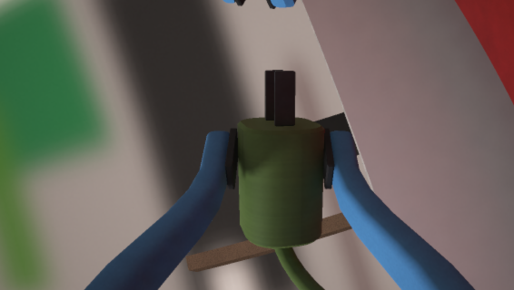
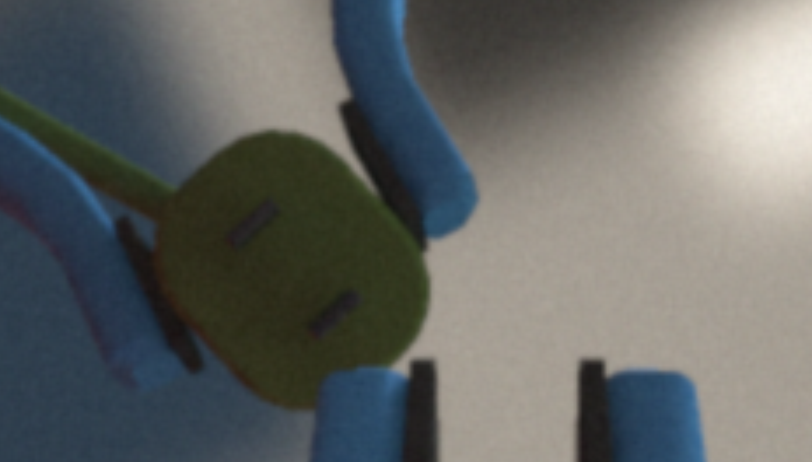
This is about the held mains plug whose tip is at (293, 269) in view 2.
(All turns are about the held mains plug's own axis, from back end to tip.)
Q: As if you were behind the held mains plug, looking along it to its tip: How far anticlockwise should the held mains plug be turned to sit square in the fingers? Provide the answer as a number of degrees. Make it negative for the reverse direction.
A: +15

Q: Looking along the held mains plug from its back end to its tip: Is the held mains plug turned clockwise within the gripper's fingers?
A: Yes
